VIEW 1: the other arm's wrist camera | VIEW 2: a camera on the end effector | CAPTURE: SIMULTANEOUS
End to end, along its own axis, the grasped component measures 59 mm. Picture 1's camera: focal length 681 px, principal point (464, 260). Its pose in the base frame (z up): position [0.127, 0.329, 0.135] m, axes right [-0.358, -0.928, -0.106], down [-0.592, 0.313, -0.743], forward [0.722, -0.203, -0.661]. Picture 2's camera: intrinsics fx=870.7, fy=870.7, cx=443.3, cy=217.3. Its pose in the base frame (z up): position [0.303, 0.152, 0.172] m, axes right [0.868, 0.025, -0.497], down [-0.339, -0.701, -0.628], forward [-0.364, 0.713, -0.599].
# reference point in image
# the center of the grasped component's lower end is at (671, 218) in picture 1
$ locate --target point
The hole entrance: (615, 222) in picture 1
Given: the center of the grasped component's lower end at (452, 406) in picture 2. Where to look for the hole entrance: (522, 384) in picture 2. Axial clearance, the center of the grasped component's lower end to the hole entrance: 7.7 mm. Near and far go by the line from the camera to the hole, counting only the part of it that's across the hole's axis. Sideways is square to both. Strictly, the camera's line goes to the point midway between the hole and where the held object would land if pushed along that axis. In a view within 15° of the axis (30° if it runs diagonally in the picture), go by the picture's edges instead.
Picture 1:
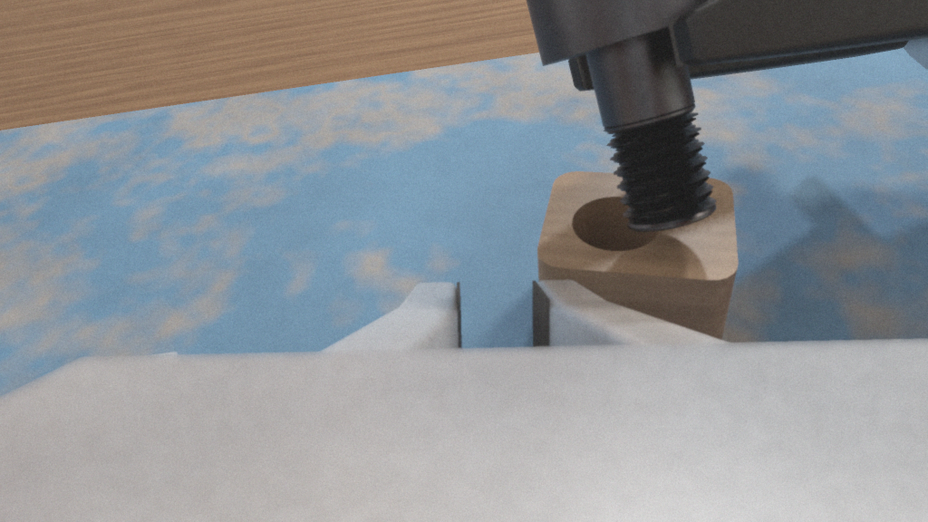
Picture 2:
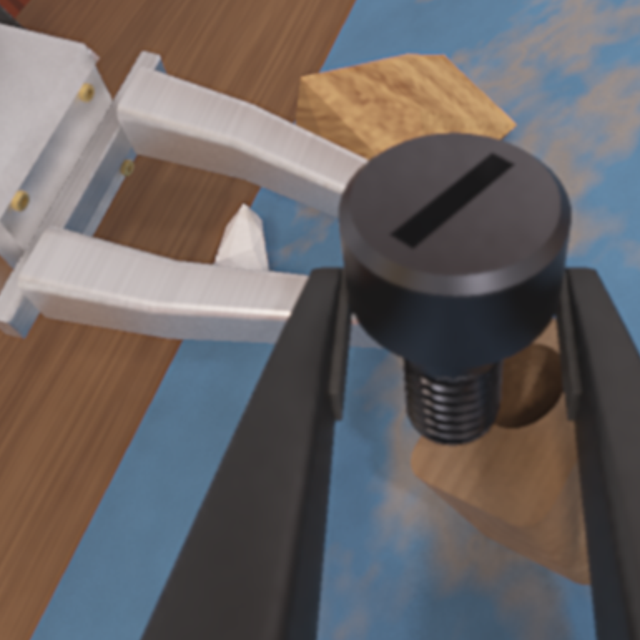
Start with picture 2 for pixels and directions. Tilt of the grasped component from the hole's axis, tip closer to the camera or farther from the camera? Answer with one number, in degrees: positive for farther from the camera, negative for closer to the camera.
17.5
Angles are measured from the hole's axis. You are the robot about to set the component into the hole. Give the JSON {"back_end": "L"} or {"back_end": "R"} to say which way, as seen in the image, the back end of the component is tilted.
{"back_end": "R"}
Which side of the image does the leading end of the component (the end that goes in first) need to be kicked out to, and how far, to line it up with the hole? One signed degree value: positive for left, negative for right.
-24.5°
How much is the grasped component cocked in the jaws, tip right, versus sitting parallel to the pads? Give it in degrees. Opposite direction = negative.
0.0
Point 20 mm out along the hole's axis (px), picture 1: (619, 151)
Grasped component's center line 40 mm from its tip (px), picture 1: (630, 36)
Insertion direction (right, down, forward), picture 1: [0.11, 0.74, 0.66]
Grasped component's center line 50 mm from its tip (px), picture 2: (454, 238)
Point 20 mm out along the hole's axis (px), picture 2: (478, 333)
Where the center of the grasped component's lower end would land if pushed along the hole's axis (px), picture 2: (470, 424)
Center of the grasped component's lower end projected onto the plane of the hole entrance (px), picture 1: (668, 245)
